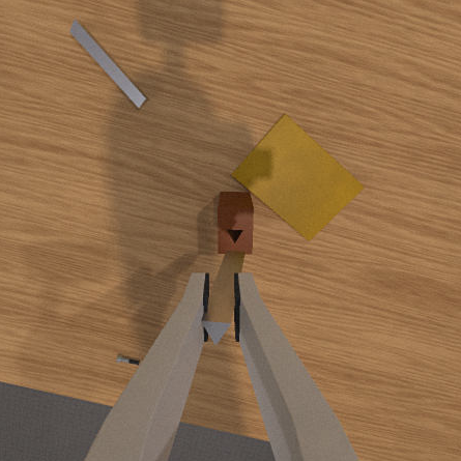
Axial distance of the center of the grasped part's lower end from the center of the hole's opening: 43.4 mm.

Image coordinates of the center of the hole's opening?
(234, 234)
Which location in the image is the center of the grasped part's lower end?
(235, 256)
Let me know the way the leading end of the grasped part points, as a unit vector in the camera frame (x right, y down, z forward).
[0.15, -0.22, 0.96]
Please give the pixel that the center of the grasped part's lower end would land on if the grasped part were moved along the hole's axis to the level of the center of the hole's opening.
(234, 233)
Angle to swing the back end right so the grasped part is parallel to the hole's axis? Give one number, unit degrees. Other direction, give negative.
7
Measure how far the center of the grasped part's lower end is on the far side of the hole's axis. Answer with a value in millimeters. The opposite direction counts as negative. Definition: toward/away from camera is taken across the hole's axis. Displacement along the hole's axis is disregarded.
-0.9
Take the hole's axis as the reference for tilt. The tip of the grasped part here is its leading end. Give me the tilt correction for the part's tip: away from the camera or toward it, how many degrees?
Toward the camera, 3°
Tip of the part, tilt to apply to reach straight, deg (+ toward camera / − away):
3°
